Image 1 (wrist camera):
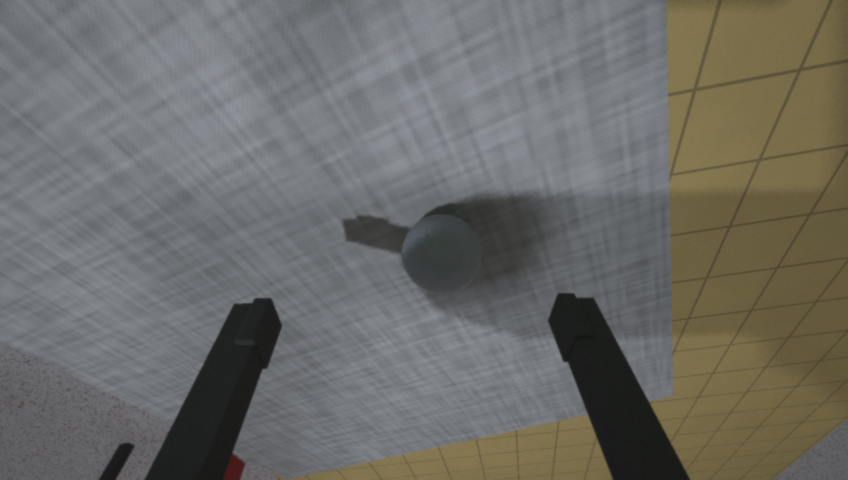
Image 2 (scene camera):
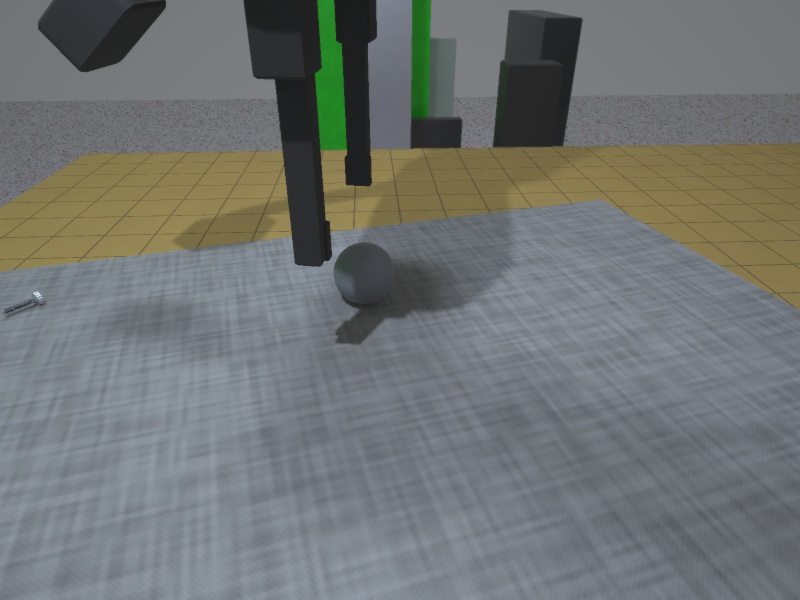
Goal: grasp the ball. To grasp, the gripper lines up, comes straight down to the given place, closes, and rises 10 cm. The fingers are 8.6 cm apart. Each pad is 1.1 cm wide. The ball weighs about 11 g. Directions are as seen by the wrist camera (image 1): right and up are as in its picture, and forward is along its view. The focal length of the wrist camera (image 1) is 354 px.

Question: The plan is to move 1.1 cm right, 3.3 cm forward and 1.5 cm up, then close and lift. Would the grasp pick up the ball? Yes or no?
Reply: Yes
